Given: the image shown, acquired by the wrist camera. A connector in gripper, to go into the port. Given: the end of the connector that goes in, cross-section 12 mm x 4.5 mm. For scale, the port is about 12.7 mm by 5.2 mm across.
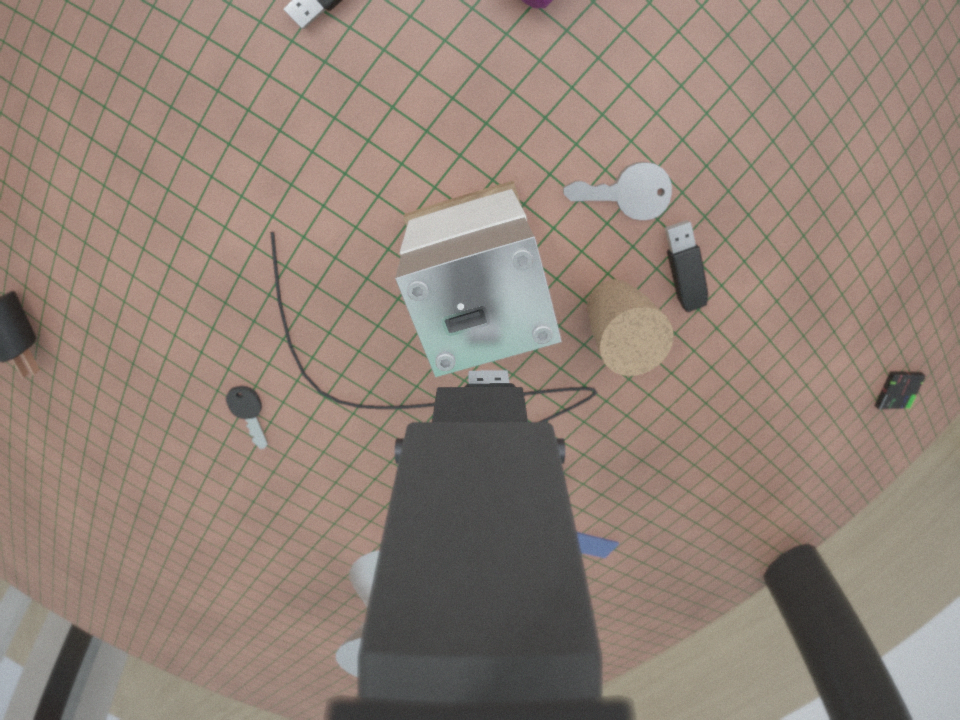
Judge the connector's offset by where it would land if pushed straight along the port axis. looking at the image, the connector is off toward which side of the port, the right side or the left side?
the right side
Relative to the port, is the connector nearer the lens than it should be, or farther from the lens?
Farther
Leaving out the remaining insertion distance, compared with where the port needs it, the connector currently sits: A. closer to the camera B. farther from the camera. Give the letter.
B
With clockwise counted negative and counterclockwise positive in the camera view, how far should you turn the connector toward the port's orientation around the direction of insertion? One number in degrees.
+17°
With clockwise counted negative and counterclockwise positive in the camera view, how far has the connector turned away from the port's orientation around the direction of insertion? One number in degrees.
-17°
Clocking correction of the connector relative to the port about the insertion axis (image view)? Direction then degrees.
CCW 17 deg
